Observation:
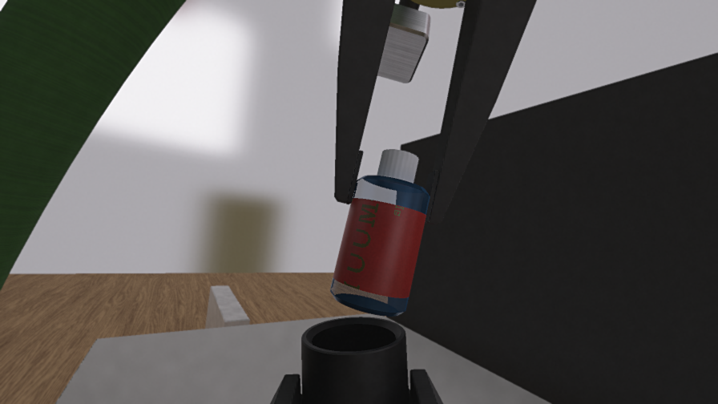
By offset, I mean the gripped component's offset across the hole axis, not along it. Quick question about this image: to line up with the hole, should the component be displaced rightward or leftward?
It should be displaced leftward.
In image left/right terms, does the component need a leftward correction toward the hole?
Yes
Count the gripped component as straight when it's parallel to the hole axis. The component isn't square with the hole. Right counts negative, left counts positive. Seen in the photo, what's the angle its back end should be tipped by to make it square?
15°
